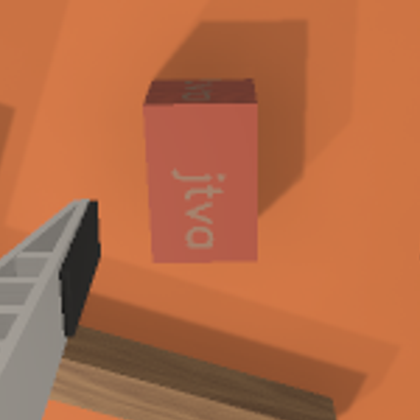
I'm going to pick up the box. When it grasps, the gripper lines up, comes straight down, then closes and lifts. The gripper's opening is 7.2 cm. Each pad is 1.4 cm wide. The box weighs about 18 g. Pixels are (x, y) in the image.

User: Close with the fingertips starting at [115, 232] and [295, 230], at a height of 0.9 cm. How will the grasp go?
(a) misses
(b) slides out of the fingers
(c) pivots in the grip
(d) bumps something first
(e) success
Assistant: e
